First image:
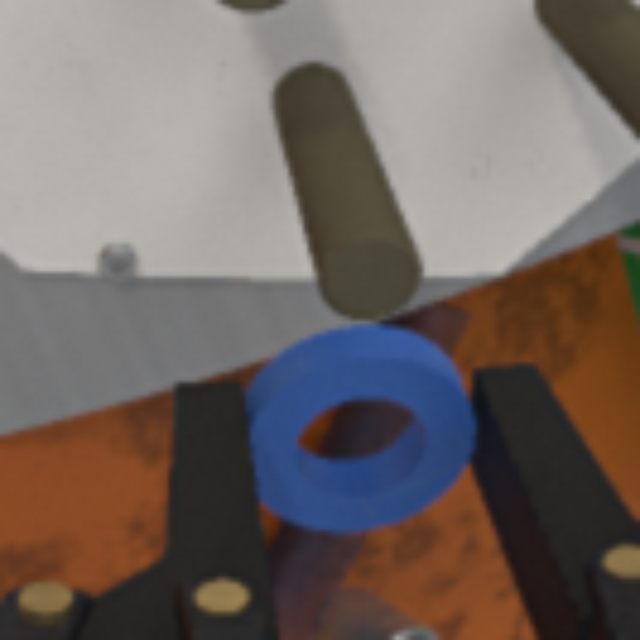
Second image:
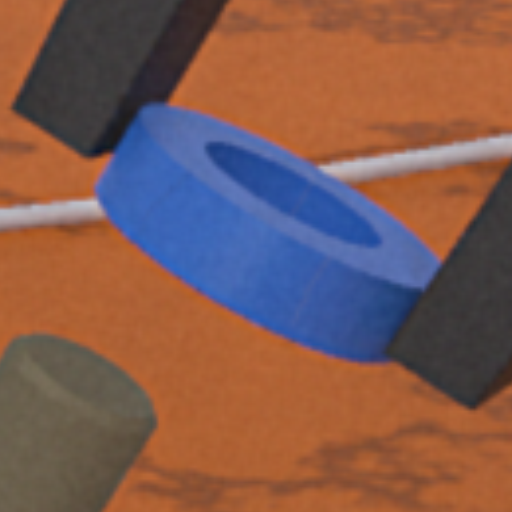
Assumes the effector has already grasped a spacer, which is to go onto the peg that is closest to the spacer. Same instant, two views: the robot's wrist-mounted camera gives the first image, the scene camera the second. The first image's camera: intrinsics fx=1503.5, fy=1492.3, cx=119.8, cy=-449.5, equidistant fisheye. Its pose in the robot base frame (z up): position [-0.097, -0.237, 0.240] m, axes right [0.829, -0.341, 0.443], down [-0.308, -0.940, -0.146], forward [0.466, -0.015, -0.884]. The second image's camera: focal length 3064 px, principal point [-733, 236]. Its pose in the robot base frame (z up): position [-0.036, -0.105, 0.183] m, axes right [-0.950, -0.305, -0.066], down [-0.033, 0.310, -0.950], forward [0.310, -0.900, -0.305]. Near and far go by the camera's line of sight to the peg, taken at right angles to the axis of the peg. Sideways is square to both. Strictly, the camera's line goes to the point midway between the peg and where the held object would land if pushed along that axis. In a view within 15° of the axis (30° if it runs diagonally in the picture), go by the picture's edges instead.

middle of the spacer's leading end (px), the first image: [351, 413]
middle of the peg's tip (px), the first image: [371, 279]
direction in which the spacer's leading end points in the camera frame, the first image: [-0.01, -0.06, 1.00]
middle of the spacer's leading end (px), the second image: [244, 270]
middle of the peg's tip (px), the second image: [88, 374]
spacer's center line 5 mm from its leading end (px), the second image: [277, 217]
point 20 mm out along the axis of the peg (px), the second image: [224, 157]
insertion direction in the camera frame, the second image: [-0.39, 0.82, 0.42]
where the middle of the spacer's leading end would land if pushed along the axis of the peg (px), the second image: [181, 368]
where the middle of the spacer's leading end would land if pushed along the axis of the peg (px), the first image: [341, 371]
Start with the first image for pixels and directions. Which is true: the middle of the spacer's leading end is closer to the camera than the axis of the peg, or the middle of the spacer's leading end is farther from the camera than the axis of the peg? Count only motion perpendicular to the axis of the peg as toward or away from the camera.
farther
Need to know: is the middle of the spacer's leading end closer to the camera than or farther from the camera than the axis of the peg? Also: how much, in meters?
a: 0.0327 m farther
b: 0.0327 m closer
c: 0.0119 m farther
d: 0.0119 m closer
c
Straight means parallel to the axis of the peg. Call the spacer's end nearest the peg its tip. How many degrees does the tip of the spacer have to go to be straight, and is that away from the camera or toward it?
3°, away from the camera
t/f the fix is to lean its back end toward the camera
true
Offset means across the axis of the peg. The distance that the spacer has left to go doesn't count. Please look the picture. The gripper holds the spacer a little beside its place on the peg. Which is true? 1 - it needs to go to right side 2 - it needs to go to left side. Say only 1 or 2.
1
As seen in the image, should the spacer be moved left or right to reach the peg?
Right
